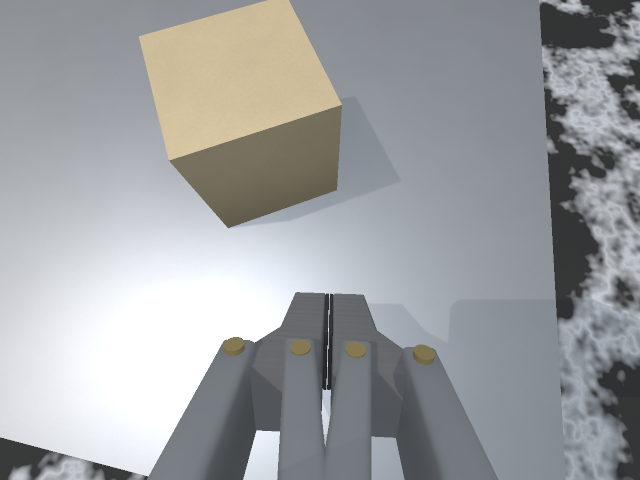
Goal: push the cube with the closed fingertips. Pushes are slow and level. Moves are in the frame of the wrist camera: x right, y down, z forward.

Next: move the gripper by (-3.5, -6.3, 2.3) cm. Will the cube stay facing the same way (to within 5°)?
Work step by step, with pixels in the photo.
The push goes from (328, 320) to (239, 147).
In the photo, it goes mostly up.
The center of mass is at (253, 125).
The push's line passes left of the center of mass.
Pushing up, left of the center of mass, turns it clockwise.
Answer: No
